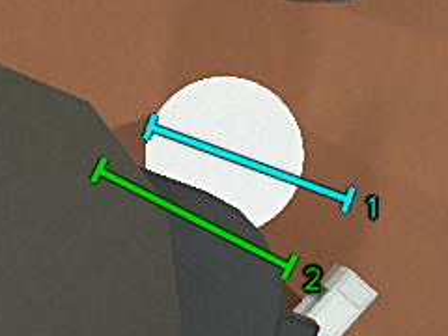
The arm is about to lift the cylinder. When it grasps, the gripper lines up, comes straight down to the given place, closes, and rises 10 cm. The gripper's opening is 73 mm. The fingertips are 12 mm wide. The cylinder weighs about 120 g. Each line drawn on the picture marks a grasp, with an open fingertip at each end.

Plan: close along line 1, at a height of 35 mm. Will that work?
Yes
